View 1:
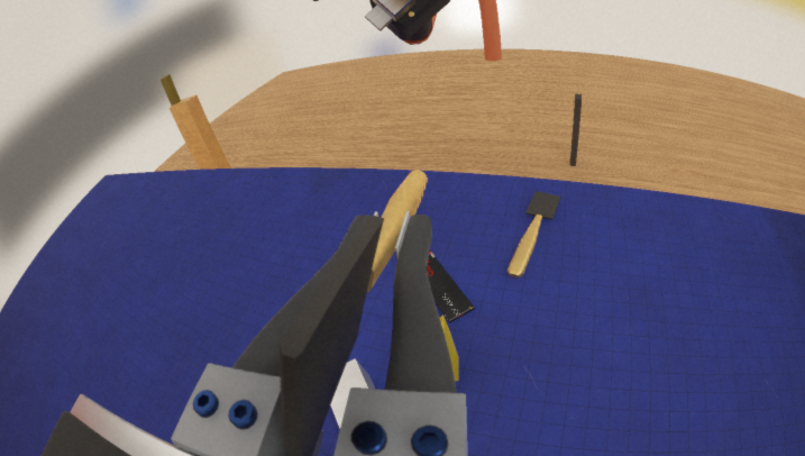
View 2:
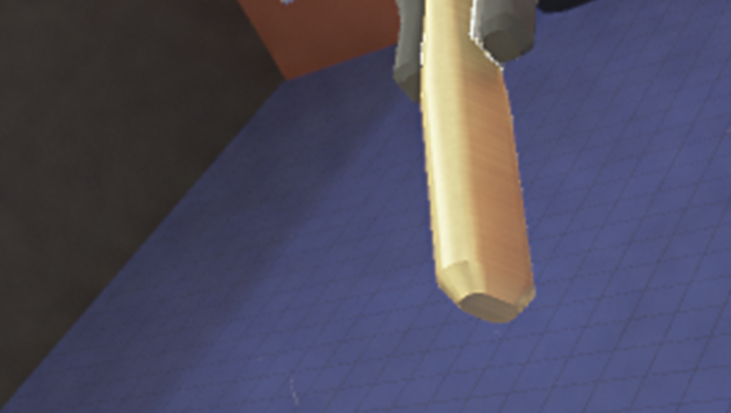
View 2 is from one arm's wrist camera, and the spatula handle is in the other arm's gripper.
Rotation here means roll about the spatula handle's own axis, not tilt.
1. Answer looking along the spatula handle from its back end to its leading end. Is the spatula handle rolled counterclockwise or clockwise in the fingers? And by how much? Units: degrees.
18.8 deg clockwise
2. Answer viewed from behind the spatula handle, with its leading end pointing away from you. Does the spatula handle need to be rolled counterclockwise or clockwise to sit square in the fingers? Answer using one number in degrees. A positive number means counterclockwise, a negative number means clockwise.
18.8
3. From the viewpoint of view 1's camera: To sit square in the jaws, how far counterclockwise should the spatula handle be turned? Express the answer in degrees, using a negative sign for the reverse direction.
18.8
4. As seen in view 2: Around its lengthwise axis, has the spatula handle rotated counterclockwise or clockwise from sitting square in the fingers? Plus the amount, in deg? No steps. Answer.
18.8 deg counterclockwise
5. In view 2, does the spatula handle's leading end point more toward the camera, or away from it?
toward
